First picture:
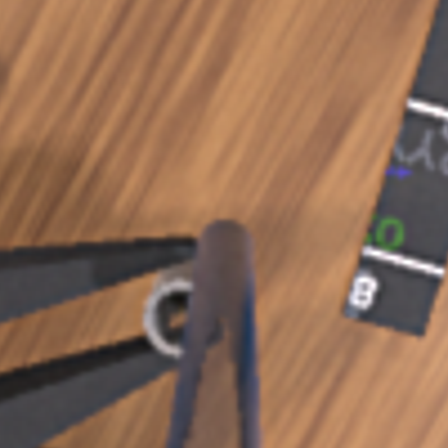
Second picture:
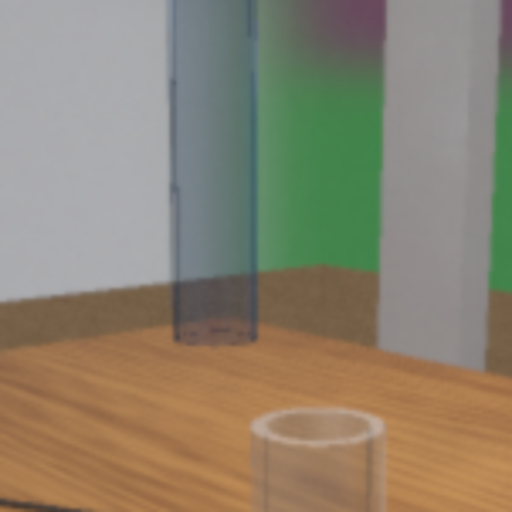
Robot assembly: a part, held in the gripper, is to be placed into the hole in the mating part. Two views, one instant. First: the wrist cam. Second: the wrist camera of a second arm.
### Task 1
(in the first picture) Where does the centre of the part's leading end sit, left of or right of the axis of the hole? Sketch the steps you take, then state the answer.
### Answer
Tip at [225, 246], hole at [182, 318]
Gap along the axis ≈ 7.5 mm
Pushed straight in, it lands at [226, 238]
Its miss has a component of 44.2 px right
Scale that way ≈ 5.06 px/mm
Offset = 44.2 / 5.06 = 8.7 mm
=> Right
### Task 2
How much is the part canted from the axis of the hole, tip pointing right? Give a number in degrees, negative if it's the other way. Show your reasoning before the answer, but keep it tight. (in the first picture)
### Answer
Tip at [225, 246]
50 mm back along its center line: [221, 310]
If it were straight, that would be at [215, 310]
The difference has a component of 5.7 px right
At about 6.41 px/mm, that's 5.7 / 6.41 = 0.9 mm
Its back end leans asin(0.9 / 50) = 1° that way, so its tip points left
=> -1
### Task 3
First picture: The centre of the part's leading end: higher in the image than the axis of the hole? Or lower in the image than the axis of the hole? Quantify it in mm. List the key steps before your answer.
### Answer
Tip at [225, 246], hole at [182, 318]
Gap along the axis ≈ 7.5 mm
Pushed straight in, it lands at [226, 238]
Its miss has a component of 80.6 px up in the image
Scale that way ≈ 4.96 px/mm
Offset = 80.6 / 4.96 = 16.2 mm
=> Higher, 16.2 mm
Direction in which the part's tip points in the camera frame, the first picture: [0.01, -0.13, 0.99]
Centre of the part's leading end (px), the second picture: [215, 338]
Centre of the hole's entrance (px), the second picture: [318, 425]
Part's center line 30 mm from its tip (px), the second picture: [213, 95]
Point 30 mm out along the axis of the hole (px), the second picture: [318, 161]
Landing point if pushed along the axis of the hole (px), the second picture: [216, 396]
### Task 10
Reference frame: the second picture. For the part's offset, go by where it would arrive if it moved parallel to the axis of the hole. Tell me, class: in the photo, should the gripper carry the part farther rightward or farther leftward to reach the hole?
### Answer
It should carry it farther rightward.
